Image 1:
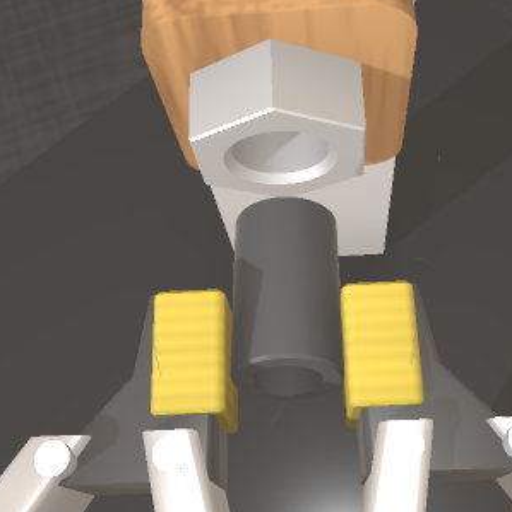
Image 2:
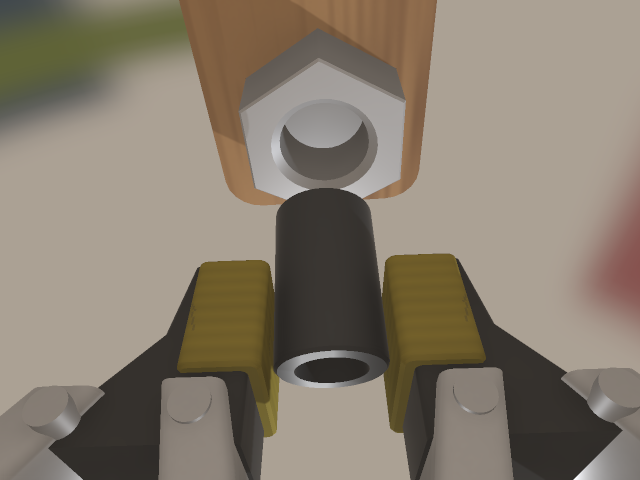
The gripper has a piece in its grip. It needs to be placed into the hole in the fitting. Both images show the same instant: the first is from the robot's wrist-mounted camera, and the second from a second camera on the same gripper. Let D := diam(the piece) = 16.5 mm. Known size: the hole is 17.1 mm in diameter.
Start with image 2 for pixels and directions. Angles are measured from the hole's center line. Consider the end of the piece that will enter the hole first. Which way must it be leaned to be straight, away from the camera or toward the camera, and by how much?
Away from the camera, 11°
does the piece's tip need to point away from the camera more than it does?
yes
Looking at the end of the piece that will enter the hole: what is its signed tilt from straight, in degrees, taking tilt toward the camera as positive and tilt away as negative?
11°
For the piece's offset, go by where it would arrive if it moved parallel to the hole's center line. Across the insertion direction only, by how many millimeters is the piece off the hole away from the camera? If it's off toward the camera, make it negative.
+4.7 mm
